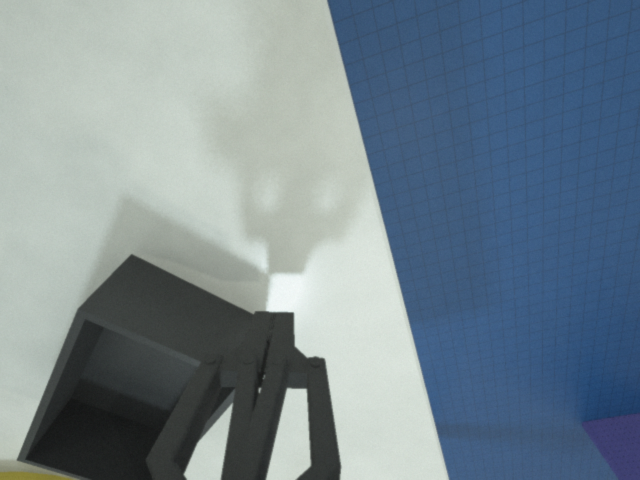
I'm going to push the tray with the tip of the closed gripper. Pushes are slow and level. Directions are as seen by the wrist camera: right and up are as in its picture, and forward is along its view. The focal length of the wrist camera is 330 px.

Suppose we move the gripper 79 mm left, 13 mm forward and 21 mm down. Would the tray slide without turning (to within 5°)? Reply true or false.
false

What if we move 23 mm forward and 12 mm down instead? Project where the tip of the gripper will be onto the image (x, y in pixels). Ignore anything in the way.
[280, 331]
